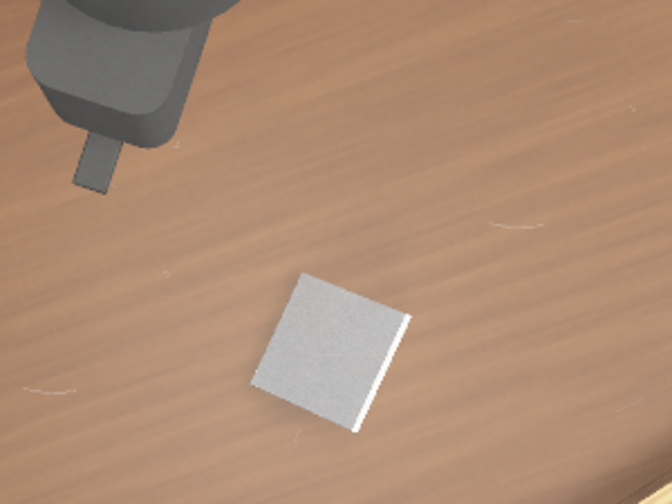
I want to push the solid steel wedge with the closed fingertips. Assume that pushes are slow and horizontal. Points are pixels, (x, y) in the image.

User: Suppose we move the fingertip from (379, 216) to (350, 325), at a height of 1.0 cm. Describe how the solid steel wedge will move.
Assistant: It slides along with almost no turn.

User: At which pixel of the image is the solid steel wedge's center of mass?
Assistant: (341, 357)

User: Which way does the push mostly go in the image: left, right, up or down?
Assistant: down
